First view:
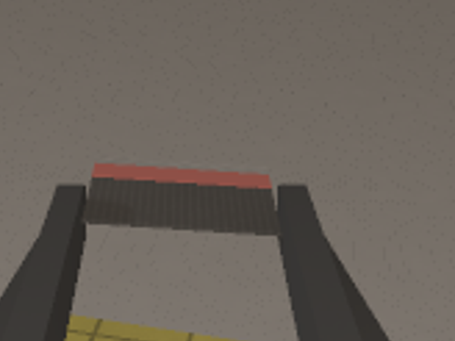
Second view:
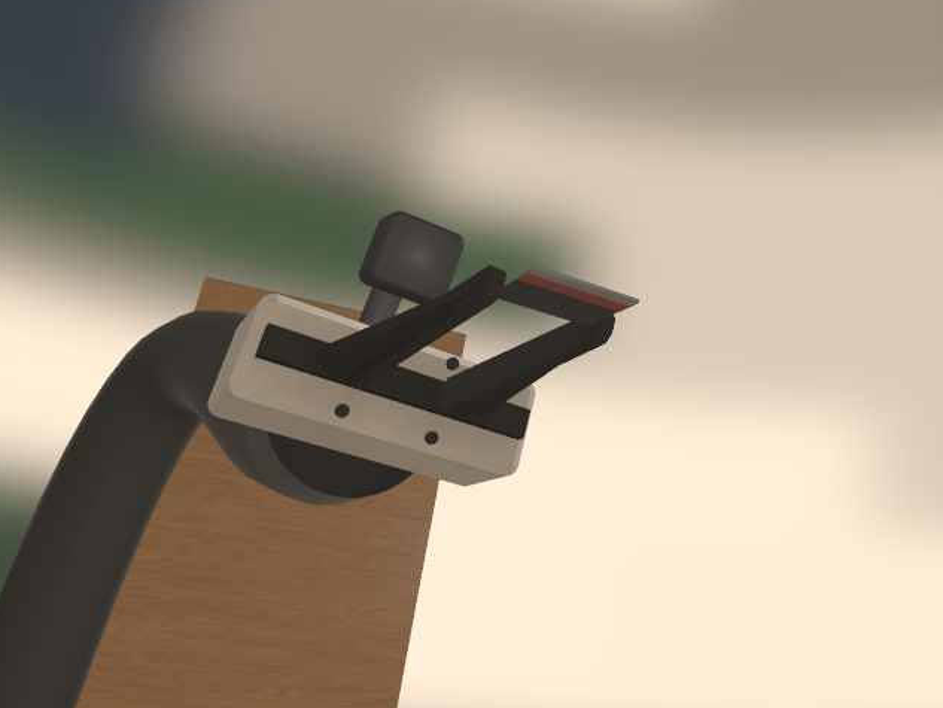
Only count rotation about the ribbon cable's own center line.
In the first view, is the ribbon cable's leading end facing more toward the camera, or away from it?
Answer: away

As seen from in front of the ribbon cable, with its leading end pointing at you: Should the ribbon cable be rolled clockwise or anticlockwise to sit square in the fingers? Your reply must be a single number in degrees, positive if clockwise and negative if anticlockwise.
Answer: 4

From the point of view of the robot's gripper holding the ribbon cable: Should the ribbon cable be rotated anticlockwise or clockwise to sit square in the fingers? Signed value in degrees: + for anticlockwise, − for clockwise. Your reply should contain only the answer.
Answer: 4

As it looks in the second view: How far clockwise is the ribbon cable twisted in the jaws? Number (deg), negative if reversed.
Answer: -4
